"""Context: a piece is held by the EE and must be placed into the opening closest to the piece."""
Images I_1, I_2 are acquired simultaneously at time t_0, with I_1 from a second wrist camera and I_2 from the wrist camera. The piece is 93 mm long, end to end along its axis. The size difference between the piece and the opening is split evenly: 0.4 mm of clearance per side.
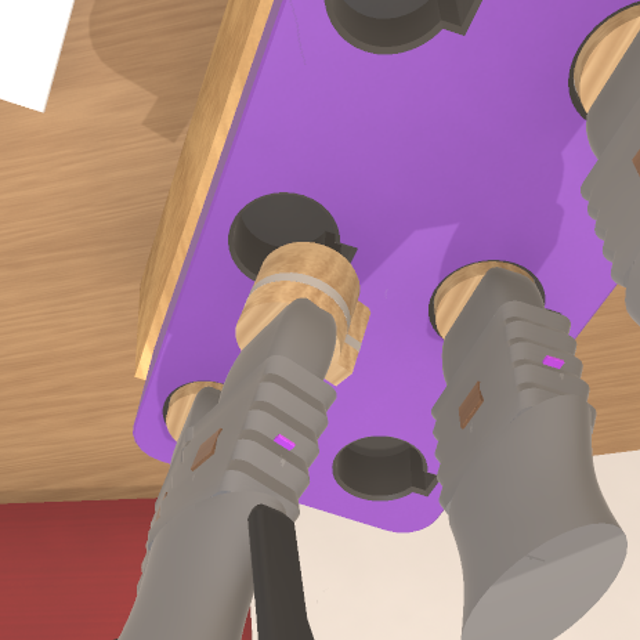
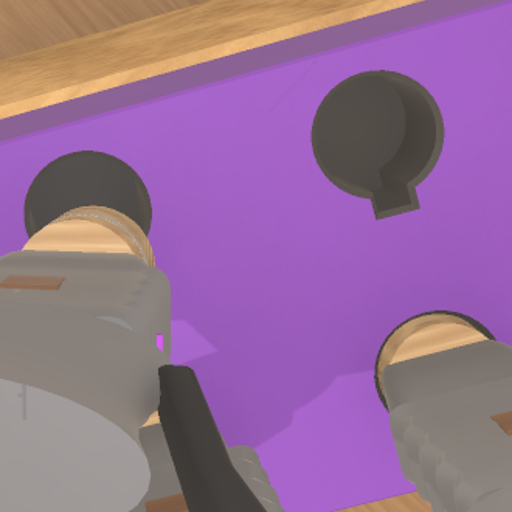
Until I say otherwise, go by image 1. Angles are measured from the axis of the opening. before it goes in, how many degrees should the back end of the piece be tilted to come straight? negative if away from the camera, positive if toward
+9°

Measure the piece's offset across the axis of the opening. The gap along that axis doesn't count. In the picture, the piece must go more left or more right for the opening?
More left

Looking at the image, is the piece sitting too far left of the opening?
No

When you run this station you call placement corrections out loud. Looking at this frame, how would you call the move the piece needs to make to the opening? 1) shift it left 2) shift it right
1

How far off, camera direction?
2.9 mm too far from the camera.

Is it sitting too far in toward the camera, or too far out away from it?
Too far out away from it

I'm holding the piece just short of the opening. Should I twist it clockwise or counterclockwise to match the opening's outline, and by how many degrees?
Counterclockwise, 14 degrees.

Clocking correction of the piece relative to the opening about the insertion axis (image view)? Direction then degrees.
CCW 14 deg

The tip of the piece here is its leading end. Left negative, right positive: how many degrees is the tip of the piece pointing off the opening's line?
11°
